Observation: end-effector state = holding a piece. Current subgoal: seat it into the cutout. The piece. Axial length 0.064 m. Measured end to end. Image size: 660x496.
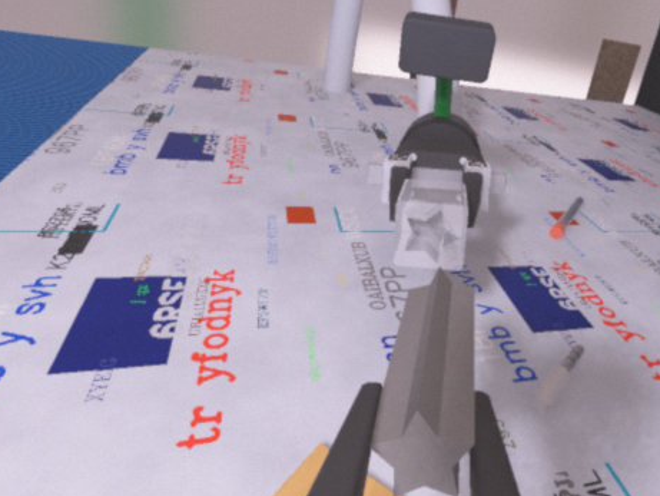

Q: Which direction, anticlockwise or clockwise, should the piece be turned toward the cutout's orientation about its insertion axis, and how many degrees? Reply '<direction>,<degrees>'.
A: clockwise,27

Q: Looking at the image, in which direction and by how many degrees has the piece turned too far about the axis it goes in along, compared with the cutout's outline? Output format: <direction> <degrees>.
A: counterclockwise 27

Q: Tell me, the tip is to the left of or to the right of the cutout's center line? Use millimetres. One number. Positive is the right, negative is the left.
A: 7
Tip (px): (442, 297)
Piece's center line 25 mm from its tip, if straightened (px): (440, 342)

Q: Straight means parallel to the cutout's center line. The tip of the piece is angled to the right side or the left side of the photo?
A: It is angled to the right side.

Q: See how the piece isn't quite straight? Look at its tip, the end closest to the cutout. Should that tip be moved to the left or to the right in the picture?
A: Left
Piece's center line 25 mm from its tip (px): (436, 343)
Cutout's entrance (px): (429, 236)
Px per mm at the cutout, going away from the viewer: 2.0
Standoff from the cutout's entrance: 68 mm

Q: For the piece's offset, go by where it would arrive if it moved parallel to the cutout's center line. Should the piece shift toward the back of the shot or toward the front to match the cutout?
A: Toward the back
